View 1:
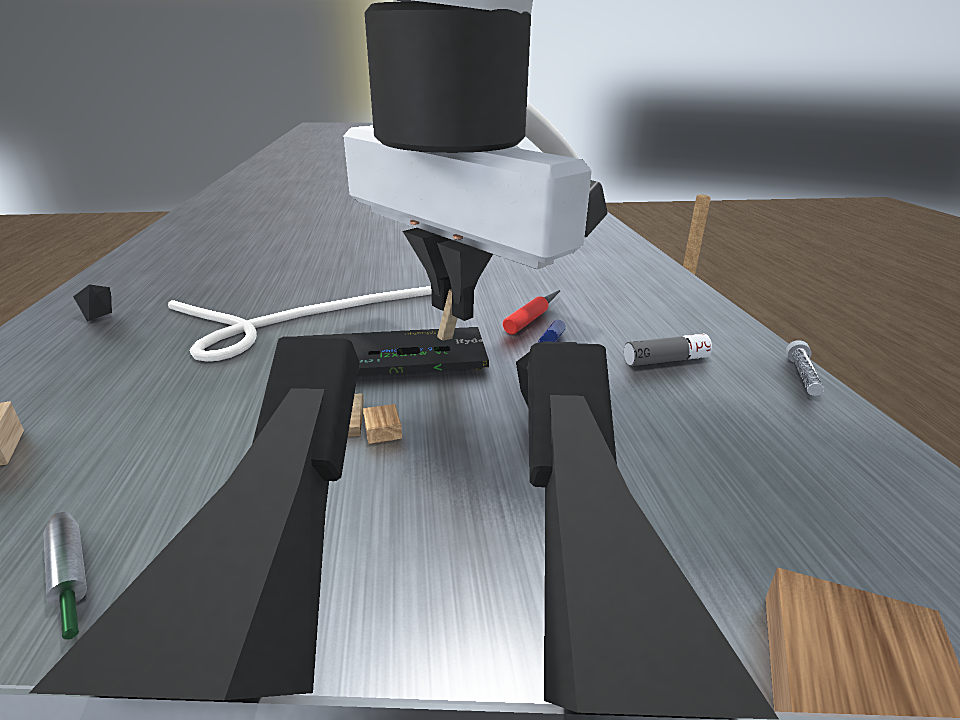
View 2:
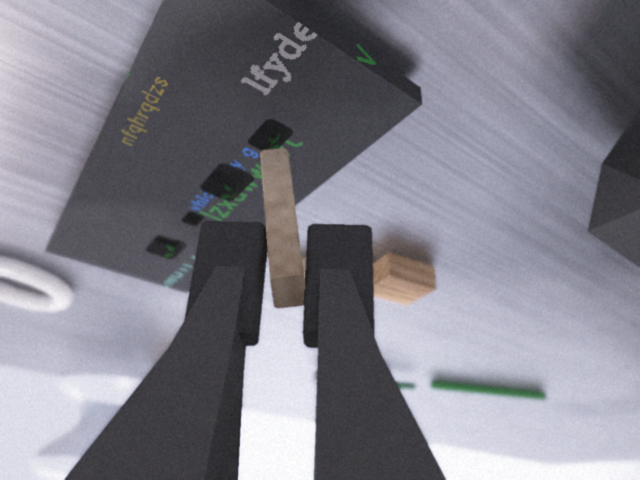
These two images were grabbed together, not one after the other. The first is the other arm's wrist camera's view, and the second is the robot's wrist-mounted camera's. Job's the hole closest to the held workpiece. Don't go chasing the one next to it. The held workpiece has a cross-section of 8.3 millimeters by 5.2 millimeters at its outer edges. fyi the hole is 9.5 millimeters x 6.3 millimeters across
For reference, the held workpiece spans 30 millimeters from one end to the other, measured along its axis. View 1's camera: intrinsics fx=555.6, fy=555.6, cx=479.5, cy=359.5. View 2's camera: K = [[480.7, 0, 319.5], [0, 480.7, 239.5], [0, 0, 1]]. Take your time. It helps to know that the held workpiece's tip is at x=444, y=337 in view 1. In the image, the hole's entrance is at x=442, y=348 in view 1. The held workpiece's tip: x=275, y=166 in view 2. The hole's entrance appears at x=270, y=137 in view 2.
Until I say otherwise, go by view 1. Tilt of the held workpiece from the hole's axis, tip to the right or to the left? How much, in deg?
Left, 14°
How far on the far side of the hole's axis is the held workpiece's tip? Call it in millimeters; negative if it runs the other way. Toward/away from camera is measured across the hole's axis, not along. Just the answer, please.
-1.1
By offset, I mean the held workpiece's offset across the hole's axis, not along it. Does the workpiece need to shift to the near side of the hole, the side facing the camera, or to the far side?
far
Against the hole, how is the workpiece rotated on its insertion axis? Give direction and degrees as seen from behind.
Anticlockwise 36°
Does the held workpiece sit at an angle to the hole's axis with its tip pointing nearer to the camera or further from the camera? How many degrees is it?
Further, 1°
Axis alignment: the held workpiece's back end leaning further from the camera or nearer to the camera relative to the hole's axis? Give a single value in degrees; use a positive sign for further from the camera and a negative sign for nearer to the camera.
-1
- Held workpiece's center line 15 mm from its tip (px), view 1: x=450, y=314
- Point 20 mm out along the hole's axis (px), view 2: x=259, y=219
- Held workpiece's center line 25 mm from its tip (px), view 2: x=286, y=268
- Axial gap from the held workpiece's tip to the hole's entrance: 8.0 mm
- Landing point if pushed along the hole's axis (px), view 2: x=279, y=135
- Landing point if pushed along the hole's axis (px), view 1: x=445, y=349
